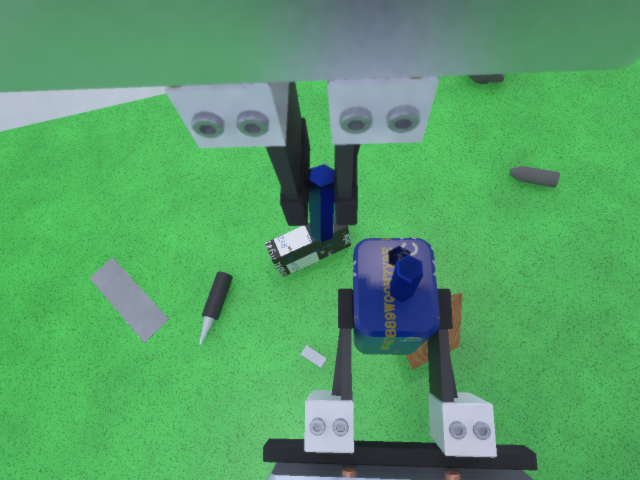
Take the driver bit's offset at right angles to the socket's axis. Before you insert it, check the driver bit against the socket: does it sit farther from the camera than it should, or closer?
Farther
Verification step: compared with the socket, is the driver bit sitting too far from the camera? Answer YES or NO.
YES
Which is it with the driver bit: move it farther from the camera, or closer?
Move it closer to the camera, 4.2 mm.
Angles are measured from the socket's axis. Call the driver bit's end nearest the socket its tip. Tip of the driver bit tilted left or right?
Left
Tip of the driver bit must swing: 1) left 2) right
2
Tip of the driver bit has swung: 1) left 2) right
1
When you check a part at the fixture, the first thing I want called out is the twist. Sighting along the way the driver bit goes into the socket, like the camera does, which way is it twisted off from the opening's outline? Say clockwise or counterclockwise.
clockwise
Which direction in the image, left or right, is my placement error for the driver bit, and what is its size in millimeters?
Left, 28.1 mm
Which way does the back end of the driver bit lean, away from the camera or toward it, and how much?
Away from the camera, 4.1 degrees.
